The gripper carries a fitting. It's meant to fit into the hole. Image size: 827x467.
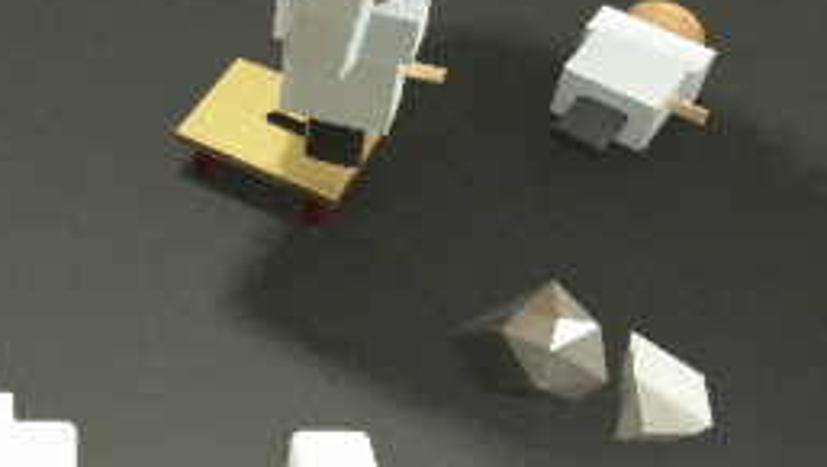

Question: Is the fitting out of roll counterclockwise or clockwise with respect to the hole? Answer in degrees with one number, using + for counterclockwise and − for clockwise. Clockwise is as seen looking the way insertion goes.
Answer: 10.8

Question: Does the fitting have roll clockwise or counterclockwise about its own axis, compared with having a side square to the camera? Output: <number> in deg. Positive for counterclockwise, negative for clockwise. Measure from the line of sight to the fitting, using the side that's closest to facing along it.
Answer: -8.8

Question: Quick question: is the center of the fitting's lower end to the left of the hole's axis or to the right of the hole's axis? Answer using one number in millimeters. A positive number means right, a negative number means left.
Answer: 9.1

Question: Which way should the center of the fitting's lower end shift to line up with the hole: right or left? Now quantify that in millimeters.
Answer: 9.1 mm left

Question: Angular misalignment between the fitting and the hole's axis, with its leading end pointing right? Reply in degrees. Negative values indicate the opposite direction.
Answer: 1.4

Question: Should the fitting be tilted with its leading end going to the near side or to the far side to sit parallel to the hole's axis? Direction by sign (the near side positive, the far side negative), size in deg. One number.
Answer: -5.2

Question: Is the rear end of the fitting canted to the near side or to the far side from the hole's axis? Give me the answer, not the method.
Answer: Far side

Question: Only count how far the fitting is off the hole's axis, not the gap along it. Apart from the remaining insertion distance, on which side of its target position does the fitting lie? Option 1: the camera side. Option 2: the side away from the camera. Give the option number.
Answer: 1

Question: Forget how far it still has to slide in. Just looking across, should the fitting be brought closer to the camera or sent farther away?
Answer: farther away
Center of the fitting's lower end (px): [332, 157]
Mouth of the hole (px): [293, 125]
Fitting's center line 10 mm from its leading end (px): [337, 119]
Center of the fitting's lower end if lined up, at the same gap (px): [295, 109]
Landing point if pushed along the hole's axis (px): [329, 173]
